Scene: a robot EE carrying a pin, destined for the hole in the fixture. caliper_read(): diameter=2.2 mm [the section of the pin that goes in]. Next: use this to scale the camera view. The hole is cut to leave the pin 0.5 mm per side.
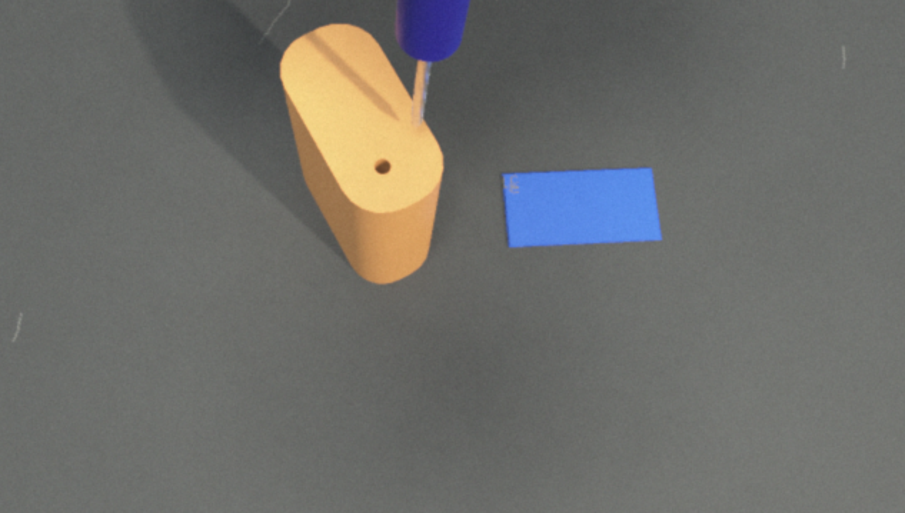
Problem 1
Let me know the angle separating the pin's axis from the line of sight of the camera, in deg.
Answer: 23.8

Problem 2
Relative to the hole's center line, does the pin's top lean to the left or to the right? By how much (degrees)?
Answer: 1.2 degrees right

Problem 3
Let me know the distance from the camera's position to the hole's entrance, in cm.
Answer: 17.3 cm

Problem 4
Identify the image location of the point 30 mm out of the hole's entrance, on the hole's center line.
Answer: (382, 96)

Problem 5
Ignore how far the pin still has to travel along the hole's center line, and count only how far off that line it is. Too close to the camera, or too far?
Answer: Too far.

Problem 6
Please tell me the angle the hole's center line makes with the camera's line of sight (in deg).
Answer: 21.8

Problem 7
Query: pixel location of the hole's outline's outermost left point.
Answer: (374, 166)

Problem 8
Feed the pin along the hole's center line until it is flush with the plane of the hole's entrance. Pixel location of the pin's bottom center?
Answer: (414, 135)

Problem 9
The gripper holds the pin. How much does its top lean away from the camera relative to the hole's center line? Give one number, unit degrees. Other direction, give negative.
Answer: -0.6

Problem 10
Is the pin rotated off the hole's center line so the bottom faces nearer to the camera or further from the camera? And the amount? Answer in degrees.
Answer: 0.6 degrees further
